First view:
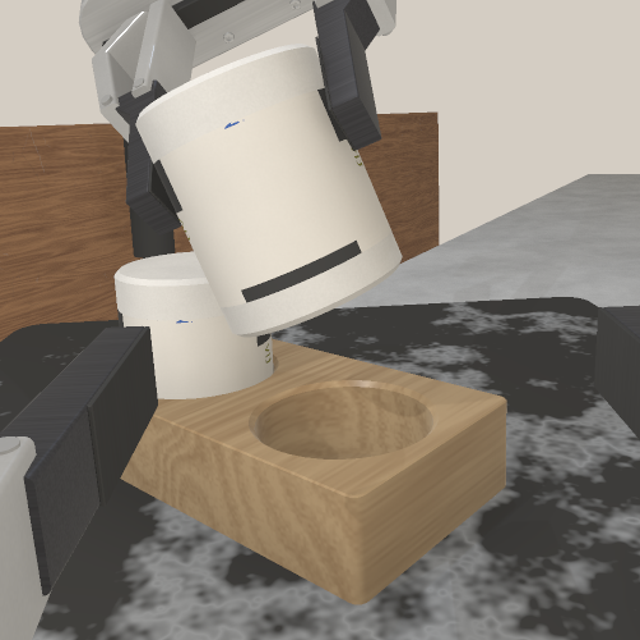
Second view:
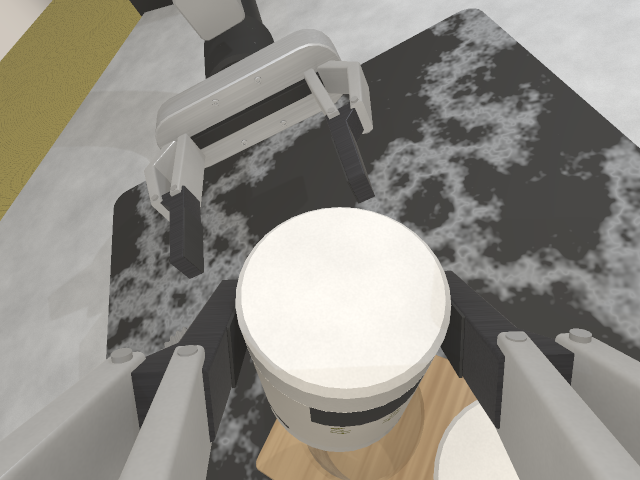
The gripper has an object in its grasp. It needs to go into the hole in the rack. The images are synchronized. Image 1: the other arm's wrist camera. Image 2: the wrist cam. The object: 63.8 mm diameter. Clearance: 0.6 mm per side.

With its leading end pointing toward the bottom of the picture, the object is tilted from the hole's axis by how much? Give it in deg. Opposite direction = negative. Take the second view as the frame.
2
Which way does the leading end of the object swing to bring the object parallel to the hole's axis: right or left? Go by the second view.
right
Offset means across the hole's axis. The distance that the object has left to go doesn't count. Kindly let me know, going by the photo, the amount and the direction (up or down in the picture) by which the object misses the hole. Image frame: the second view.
Up, 6.0 mm
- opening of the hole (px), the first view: (343,414)
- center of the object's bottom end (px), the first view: (318,297)
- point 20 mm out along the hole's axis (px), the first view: (341,362)
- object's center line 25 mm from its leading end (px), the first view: (289,230)
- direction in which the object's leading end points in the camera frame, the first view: [0.39, 0.91, 0.14]
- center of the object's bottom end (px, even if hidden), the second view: (337,373)
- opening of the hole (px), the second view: (357,410)
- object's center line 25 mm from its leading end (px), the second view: (338,352)
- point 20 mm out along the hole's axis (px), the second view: (344,402)
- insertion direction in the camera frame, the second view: [0.37, 0.51, 0.77]
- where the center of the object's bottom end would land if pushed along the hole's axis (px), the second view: (367,397)
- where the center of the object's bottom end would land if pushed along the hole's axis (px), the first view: (324,420)
